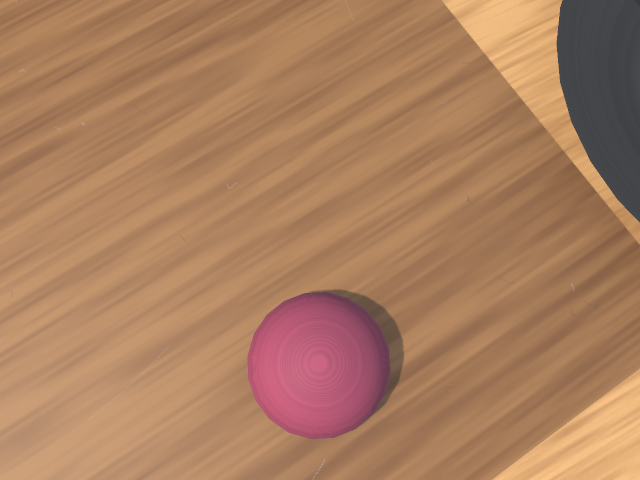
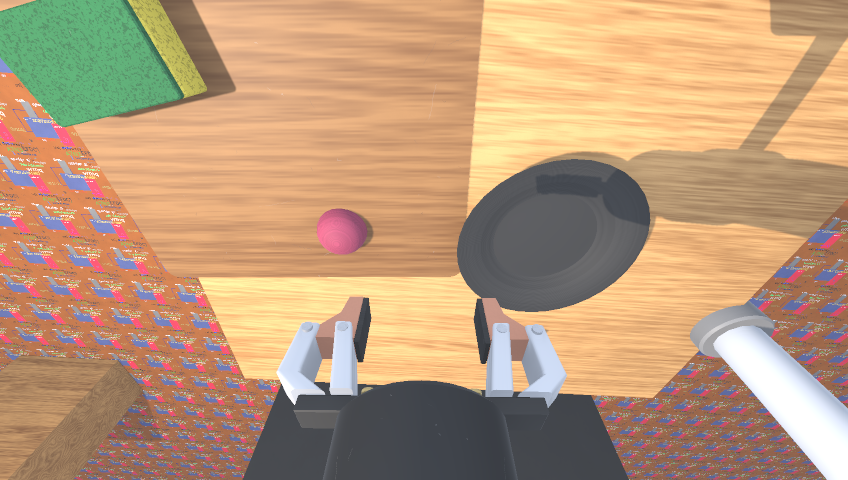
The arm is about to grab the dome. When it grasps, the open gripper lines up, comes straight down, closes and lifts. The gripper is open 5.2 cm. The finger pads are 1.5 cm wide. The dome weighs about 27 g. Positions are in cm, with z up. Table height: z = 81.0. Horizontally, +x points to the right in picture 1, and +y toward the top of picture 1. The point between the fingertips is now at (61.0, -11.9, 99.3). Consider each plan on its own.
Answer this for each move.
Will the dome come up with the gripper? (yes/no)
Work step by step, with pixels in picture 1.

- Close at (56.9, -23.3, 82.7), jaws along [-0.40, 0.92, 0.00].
Open fingertips: (281, 302) and (338, 439)
Their height above the table: 1.7 cm
Way in: clear.
The fingers overlap it by 1.1 cm from their tips.
They meet a corner or a slope.
That's too steep for friction to hold.
Answer: no

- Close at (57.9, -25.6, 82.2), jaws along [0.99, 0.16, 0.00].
Open fingertips: (264, 449) and (407, 424)
Their height above the table: 1.2 cm
Way in: clear.
The fingers overlap it by 0.9 cm from their tips.
They meet a corner or a slope.
That's too steep for friction to hold.
Answer: no
